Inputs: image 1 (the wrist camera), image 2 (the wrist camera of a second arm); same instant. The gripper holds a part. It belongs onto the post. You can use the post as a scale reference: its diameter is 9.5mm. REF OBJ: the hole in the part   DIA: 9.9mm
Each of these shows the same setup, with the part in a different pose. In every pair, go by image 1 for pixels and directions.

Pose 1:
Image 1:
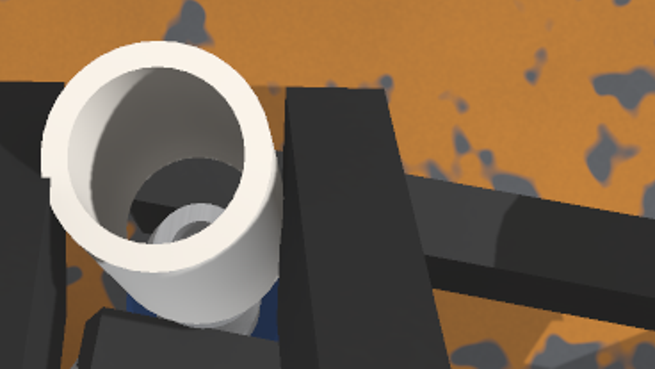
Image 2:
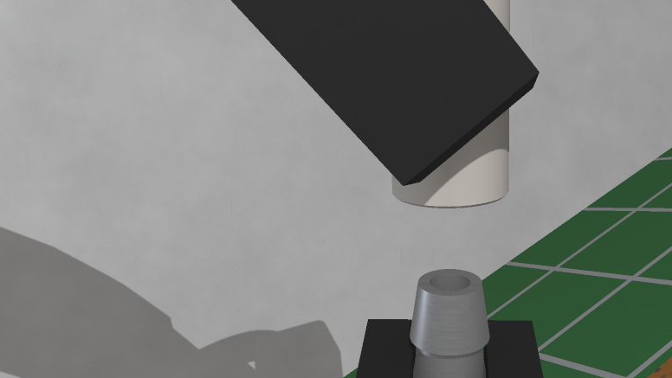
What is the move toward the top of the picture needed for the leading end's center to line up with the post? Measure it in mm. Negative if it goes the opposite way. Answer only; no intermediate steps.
0.0
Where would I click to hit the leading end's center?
[197, 228]
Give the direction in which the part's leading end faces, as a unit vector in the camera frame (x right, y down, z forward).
[0.14, 0.34, 0.93]

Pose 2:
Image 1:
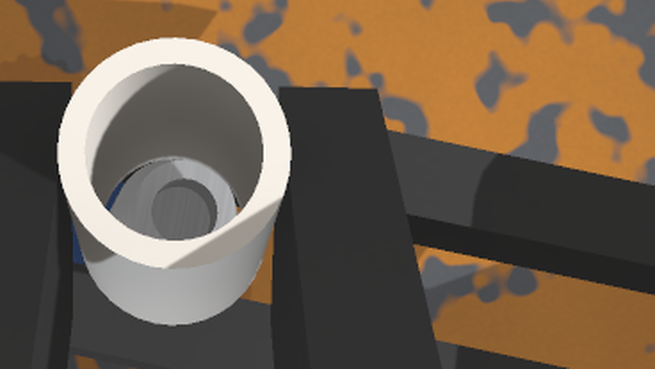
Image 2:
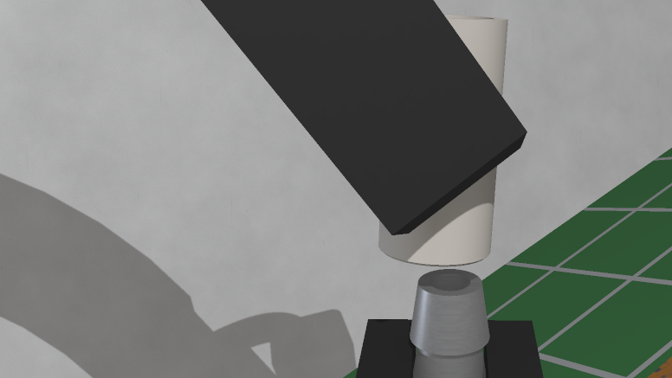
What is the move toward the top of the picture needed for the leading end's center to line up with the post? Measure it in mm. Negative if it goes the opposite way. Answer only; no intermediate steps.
1.6
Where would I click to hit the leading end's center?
[172, 230]
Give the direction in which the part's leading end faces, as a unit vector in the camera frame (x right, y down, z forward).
[0.03, 0.35, 0.94]

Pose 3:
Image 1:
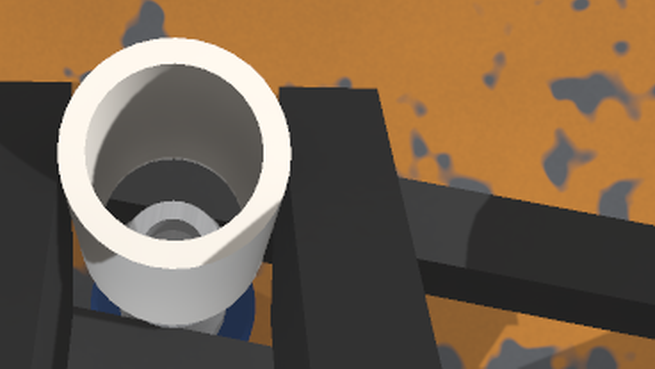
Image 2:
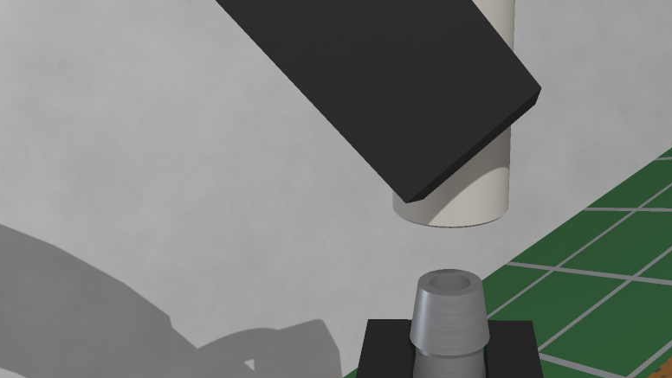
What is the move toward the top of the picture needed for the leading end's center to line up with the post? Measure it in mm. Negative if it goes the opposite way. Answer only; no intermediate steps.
0.0
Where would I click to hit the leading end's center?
[172, 230]
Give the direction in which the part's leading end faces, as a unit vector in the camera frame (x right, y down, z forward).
[0.03, 0.35, 0.94]

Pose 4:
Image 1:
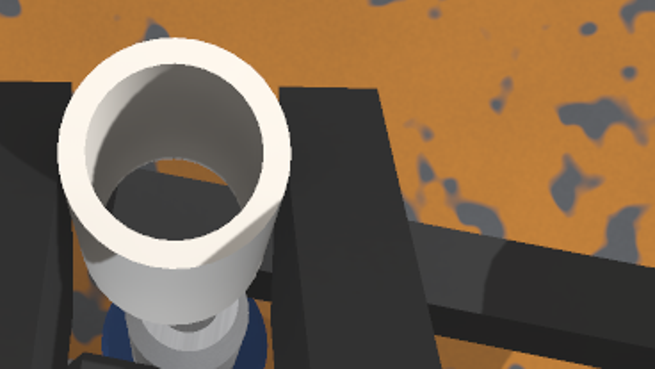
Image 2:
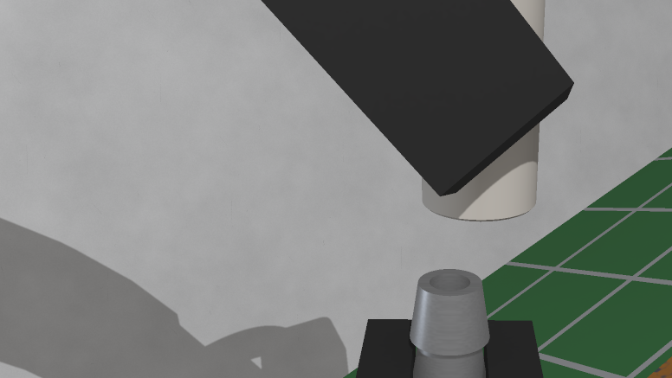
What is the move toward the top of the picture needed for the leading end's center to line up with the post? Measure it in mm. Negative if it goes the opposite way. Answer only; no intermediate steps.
-3.5
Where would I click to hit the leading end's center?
[172, 230]
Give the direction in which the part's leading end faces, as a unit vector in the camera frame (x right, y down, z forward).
[0.03, 0.35, 0.94]
